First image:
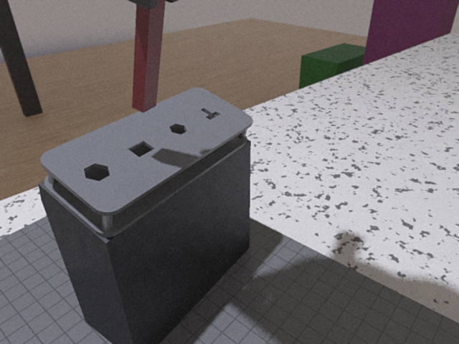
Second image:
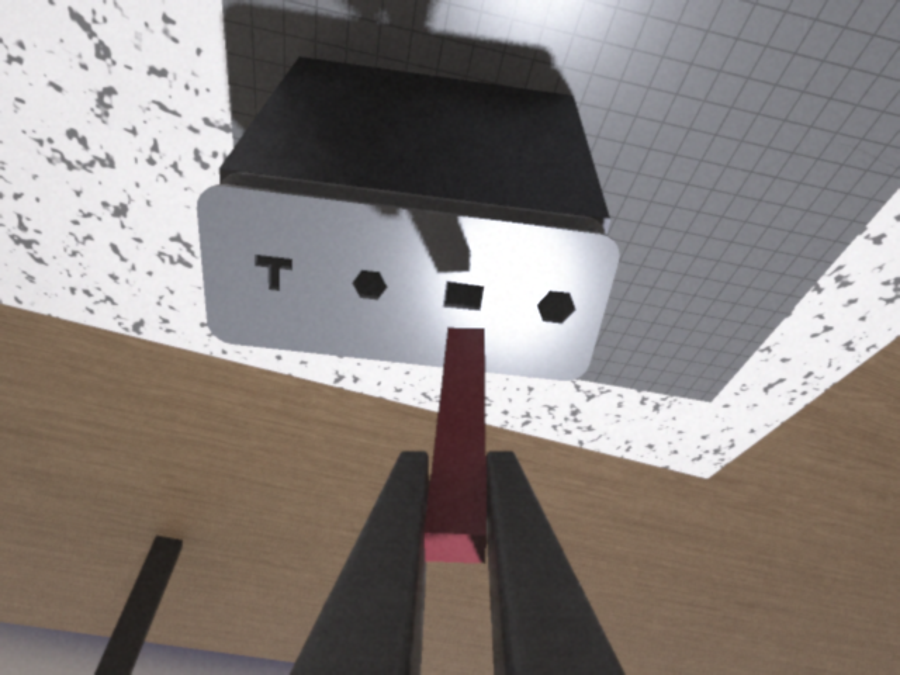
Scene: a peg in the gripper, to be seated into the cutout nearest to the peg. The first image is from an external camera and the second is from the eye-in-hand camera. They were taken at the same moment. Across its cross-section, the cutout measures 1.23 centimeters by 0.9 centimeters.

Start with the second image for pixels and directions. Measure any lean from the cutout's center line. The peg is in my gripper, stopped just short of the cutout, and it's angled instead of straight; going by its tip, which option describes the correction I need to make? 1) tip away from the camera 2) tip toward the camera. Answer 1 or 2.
1

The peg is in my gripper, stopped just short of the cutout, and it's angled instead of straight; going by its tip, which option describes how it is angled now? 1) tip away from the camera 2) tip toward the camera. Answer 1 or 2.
2

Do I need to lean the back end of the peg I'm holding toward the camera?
Yes.

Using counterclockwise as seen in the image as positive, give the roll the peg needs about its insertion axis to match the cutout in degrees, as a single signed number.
-7

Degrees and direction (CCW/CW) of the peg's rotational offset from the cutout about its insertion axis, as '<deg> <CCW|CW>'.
7 CCW

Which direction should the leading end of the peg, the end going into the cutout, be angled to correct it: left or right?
left
